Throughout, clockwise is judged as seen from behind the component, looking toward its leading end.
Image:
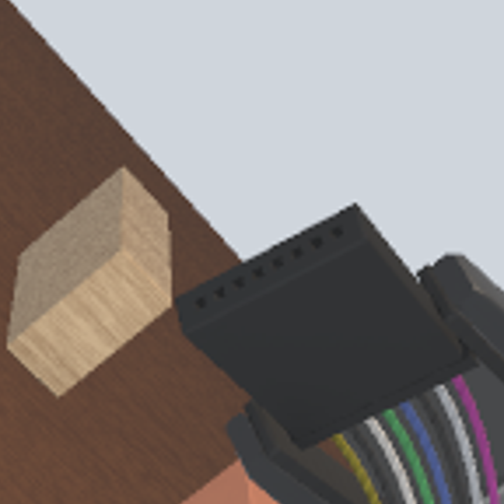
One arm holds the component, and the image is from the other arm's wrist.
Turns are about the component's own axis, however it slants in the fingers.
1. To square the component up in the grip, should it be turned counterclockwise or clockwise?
Clockwise
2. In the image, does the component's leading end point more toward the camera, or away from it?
Toward
